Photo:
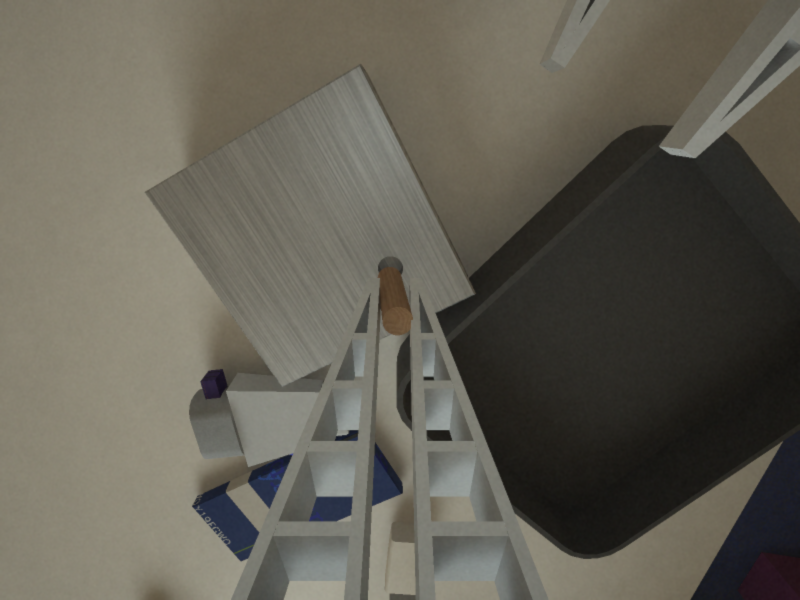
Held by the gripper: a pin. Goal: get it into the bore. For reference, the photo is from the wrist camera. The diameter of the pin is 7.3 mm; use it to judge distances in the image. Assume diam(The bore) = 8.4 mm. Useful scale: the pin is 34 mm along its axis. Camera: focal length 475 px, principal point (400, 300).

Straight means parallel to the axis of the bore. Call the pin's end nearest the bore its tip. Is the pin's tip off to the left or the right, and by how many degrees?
The left, 4°
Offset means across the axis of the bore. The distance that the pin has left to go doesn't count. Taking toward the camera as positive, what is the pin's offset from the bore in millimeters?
2 mm
